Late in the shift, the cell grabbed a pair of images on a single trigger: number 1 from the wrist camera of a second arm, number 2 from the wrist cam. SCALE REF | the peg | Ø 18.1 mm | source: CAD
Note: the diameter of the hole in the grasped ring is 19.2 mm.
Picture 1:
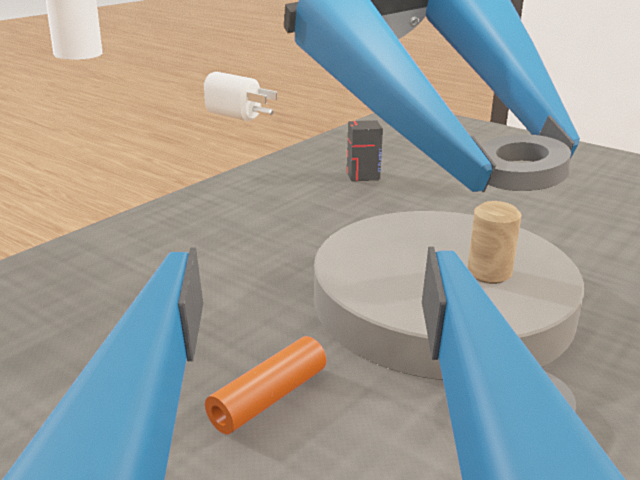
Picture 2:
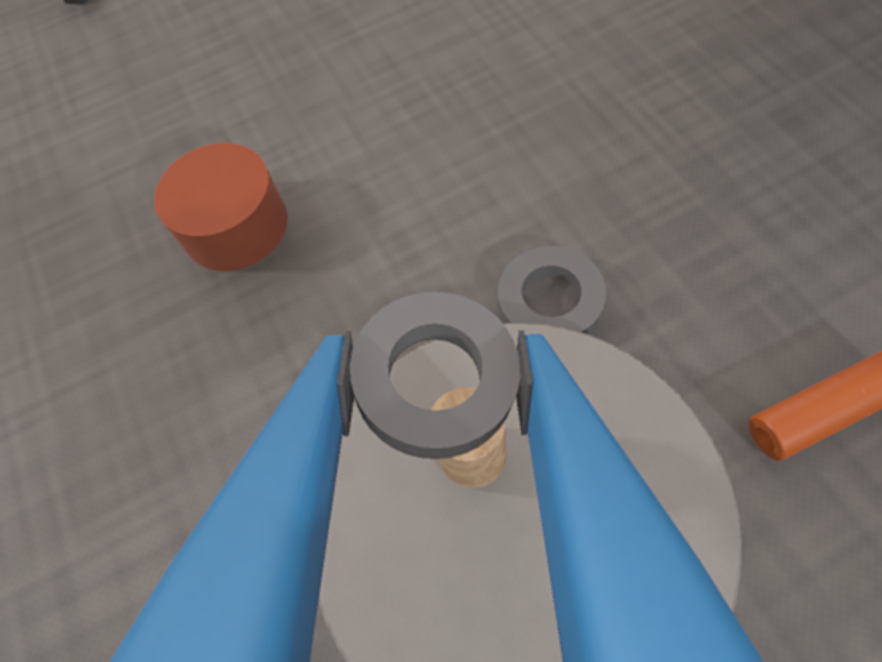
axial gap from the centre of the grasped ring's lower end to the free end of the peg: 16.0 mm
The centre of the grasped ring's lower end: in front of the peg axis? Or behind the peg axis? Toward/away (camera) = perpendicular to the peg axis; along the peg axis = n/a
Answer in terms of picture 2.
behind
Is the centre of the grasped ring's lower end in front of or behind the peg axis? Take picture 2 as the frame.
behind
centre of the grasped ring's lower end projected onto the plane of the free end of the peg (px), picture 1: x=515, y=209
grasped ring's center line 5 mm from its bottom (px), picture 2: x=435, y=371
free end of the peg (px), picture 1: x=498, y=208
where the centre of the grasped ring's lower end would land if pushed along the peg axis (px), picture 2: x=441, y=406
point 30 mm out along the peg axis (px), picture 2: x=455, y=368
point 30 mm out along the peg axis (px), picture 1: x=508, y=134
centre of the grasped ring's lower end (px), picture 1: x=521, y=171
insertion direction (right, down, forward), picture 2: [0.10, 0.45, 0.89]
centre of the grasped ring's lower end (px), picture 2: x=434, y=380
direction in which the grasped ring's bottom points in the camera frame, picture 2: [-0.03, 0.45, 0.89]
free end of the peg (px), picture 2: x=465, y=420
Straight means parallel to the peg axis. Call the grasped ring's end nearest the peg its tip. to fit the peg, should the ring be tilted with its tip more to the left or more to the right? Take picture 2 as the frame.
right
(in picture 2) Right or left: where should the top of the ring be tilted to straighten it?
left
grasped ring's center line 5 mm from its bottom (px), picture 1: x=521, y=159
